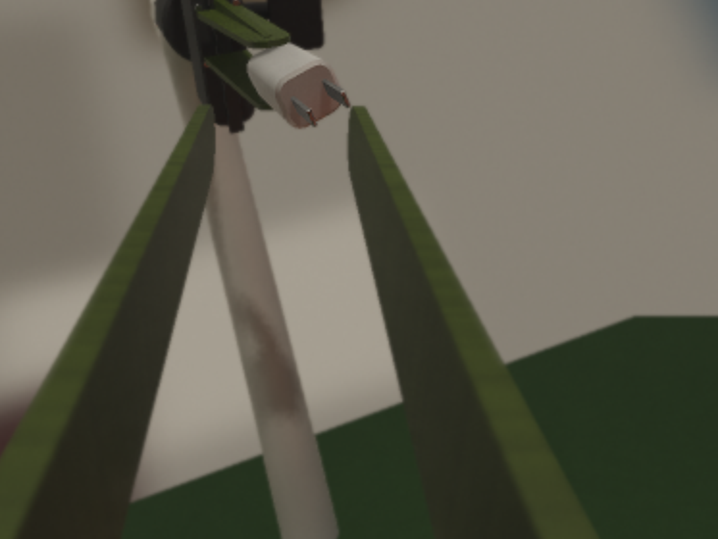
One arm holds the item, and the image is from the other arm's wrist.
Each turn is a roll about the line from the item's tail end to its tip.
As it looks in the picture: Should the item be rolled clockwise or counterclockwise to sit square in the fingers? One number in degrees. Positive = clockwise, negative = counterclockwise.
19
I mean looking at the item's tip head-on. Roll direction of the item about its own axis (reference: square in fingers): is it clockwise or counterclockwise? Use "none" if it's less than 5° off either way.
counterclockwise
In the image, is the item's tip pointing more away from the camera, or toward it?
toward
